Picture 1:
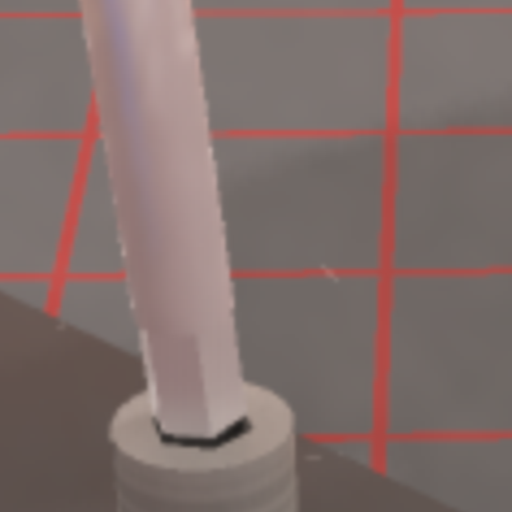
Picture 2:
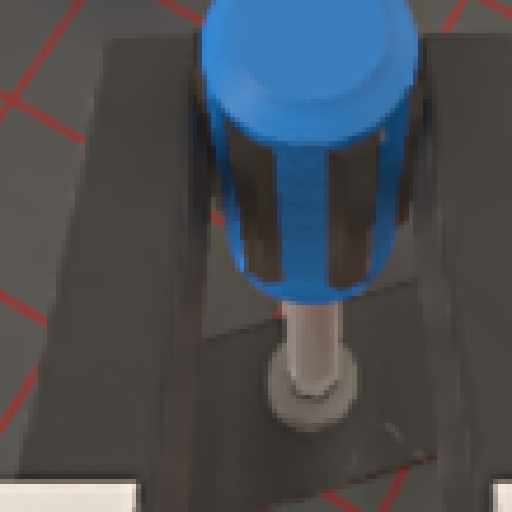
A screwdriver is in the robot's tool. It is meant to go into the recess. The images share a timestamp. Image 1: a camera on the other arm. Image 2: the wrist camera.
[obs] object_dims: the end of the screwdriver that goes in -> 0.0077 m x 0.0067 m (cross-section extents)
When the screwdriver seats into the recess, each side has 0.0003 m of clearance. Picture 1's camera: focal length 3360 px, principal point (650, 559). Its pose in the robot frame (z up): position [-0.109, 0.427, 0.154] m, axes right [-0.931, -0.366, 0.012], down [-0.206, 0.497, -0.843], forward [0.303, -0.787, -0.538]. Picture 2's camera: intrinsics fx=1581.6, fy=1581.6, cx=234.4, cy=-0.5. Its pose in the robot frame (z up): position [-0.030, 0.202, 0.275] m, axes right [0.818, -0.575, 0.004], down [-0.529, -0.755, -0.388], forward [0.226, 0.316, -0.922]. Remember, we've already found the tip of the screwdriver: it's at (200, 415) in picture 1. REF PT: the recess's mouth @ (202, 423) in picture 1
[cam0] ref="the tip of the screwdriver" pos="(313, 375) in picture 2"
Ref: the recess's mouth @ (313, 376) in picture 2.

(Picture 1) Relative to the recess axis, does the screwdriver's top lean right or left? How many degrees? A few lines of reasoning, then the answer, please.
Leading end at (200, 415)
30 mm back along its center line: (147, 78)
If it were straight, that would be at (175, 59)
The difference has a component of 28.9 px left
At about 13.91 px/mm, that's 28.9 / 13.91 = 2.1 mm
Its top leans asin(2.1 / 30) = 4° that way, so its leading end points right
Answer: Left, 4 degrees
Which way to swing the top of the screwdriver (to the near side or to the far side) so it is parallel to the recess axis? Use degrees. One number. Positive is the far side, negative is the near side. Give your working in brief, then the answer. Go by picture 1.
If it were straight, the screwdriver would be seen about 60° from end-on
It's seen about 55° from end-on
Its top leans 60 - 55 = 5° to the near side, so its leading end points to the far side
Answer: +5
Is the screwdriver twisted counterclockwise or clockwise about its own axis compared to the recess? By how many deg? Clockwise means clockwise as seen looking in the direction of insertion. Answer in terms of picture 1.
Counterclockwise, 1 degree
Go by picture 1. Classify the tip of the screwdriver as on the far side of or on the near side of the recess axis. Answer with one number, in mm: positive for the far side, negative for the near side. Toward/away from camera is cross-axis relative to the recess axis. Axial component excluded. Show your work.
Leading end at (200, 415), recess at (202, 423)
Gap along the axis ≈ 0.8 mm
Pushed straight in, it lands at (200, 424)
Its miss has a component of 0.6 px to the near side
Scale that way ≈ 6.44 px/mm
Offset = 0.6 / 6.44 = 0.1 mm
Answer: -0.1
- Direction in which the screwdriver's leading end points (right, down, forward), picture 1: [0.04, 0.79, 0.62]
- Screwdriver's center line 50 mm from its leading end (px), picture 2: (312, 270)
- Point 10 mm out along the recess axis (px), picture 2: (316, 365)
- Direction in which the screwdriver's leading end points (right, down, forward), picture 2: [0.05, 0.48, 0.88]
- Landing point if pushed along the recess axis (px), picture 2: (313, 375)
